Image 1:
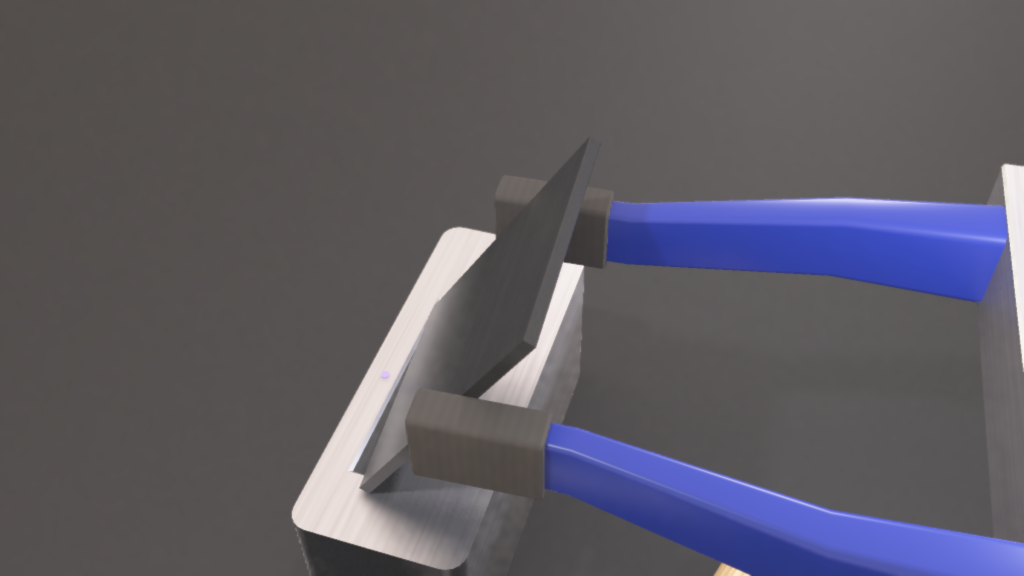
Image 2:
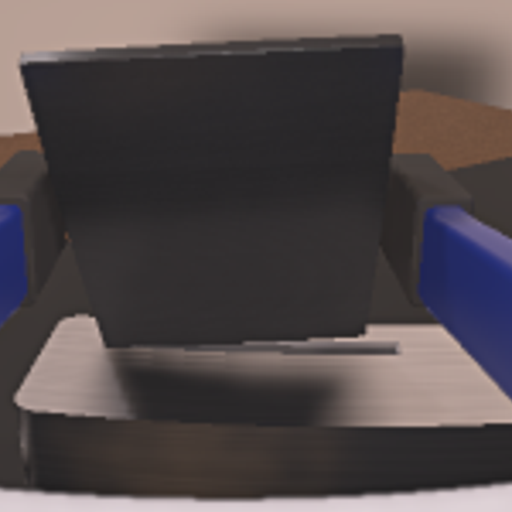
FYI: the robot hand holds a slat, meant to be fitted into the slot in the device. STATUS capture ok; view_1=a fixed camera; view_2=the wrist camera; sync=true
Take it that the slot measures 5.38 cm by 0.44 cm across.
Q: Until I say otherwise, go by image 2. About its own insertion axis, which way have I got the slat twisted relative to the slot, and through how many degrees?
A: Counterclockwise, through 4 degrees.
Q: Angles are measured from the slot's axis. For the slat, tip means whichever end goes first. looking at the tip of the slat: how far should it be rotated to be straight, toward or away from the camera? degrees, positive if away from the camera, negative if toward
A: -32°
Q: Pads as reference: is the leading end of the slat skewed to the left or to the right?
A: Right
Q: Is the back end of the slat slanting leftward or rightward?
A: It slants leftward.
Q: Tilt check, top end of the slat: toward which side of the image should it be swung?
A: Right
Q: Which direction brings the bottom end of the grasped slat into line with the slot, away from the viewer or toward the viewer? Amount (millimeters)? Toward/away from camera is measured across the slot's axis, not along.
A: Away, 1 mm
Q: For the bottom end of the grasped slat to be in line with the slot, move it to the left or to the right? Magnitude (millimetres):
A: Right, 6 mm
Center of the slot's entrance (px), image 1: (407, 380)
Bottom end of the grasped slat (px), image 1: (402, 394)
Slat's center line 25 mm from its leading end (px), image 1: (449, 347)
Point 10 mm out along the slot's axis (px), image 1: (403, 352)
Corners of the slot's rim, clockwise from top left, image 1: (440, 299), (456, 303), (370, 474), (352, 469)
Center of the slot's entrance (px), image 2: (264, 346)
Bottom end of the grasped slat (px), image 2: (234, 339)
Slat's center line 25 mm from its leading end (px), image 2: (228, 265)
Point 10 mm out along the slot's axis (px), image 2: (265, 302)
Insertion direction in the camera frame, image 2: [-0.01, 0.99, 0.17]
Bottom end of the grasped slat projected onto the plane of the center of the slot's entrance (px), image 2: (234, 349)
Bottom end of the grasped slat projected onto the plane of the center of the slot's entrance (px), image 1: (403, 400)
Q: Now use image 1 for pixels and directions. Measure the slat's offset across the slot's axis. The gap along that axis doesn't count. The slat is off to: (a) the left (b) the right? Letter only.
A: a
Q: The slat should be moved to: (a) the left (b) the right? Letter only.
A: b
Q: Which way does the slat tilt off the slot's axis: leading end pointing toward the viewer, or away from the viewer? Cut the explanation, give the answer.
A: Away
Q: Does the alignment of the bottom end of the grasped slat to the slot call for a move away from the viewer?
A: Yes
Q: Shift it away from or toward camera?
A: Away
